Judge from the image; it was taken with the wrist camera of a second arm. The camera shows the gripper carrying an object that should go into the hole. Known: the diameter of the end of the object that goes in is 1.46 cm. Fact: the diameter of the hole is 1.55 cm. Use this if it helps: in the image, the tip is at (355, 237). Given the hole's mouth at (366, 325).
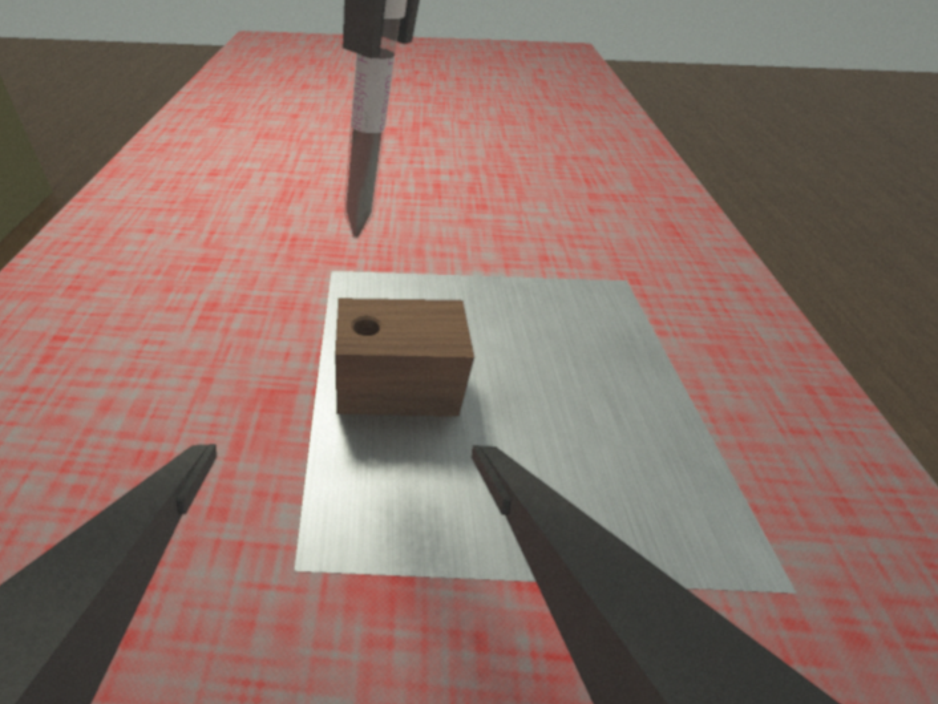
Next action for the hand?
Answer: Swing the object's rear end 5° left, pivoting on its tip. Shift the object 6.9 mm right and 4.7 mm closer to the camera. Then guide it straight in.
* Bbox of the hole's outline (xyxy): [353, 317, 380, 334]
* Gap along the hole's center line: 50.7 mm
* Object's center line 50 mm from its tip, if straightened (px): (357, 124)
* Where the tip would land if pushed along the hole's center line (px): (354, 320)
